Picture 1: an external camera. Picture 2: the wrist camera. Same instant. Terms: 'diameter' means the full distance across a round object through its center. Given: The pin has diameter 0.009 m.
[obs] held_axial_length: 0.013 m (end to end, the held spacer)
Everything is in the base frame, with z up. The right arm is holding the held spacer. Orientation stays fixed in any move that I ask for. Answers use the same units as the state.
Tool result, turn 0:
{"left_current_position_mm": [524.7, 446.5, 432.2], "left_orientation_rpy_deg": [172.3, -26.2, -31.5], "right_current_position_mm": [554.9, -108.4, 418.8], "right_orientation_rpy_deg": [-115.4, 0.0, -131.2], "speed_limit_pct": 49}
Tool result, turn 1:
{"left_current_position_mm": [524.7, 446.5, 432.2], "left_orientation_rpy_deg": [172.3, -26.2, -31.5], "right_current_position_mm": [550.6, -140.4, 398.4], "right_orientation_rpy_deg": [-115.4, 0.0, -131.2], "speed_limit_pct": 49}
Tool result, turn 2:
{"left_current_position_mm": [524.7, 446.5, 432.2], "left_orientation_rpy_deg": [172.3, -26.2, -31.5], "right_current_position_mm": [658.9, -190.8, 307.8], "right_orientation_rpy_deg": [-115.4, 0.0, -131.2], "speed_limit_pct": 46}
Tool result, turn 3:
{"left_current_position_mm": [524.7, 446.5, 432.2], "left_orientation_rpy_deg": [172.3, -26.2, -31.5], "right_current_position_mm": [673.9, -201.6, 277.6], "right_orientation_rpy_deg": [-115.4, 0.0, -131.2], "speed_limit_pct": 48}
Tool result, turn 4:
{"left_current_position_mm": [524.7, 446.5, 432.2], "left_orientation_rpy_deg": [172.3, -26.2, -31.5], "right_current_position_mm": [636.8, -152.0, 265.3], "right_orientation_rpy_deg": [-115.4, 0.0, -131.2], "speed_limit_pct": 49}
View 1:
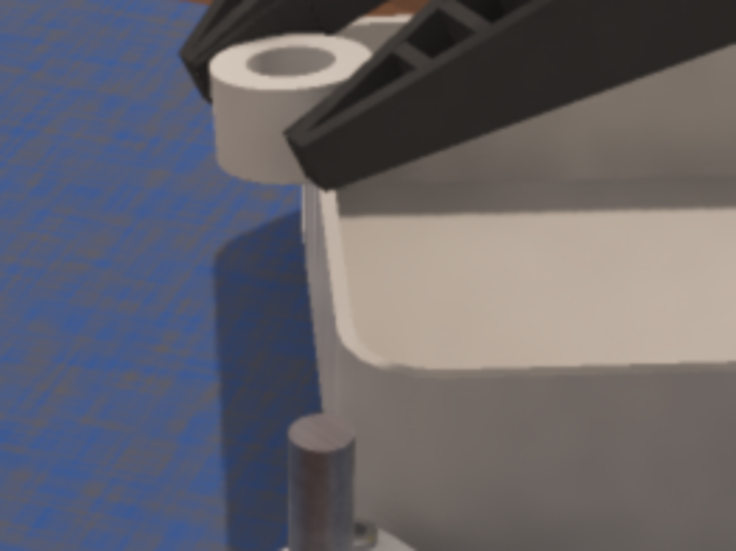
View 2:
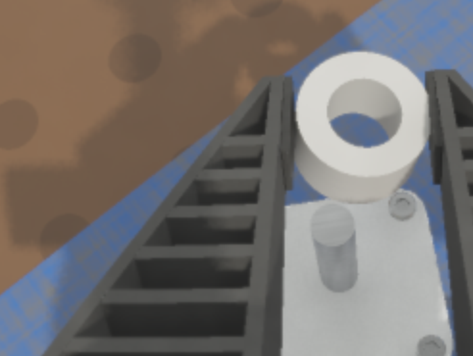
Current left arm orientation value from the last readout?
[172.3, -26.2, -31.5]

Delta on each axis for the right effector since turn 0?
[81.9, -43.6, -153.5]

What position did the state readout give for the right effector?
[636.8, -152.0, 265.3]
